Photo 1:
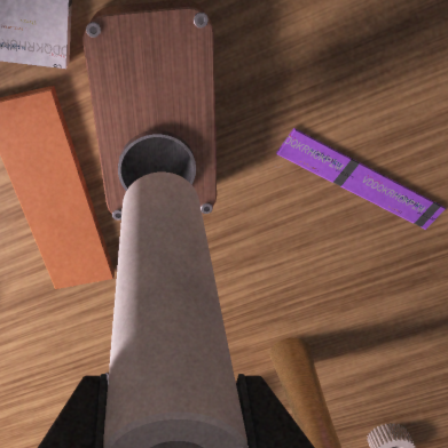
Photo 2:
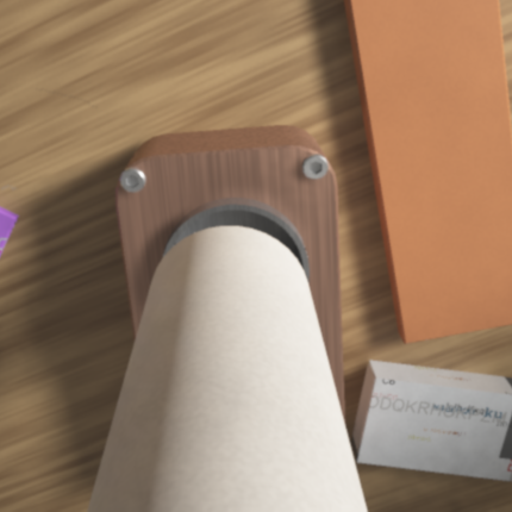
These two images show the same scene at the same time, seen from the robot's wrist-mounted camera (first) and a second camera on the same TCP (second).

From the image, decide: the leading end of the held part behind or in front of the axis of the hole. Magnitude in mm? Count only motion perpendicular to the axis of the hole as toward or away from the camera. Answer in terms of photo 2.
in front, 6 mm

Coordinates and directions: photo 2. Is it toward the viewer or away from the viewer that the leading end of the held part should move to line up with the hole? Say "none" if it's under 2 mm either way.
away
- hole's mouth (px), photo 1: (156, 170)
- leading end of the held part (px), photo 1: (161, 206)
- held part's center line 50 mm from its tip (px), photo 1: (165, 279)
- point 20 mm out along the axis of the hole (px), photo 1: (157, 190)
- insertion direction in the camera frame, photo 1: [0.00, -0.48, 0.88]
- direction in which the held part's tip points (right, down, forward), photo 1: [0.00, -0.48, 0.88]
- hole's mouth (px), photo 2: (235, 274)
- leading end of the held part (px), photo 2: (229, 300)
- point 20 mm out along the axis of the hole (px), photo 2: (235, 314)
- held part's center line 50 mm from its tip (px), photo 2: (227, 481)
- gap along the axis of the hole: 24 mm
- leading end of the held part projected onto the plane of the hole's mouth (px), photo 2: (229, 253)
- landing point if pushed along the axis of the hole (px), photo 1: (159, 181)

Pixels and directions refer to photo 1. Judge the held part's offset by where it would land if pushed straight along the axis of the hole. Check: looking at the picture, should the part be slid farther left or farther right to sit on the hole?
Farther left

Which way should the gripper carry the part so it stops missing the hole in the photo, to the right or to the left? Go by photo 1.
It should carry it to the left.
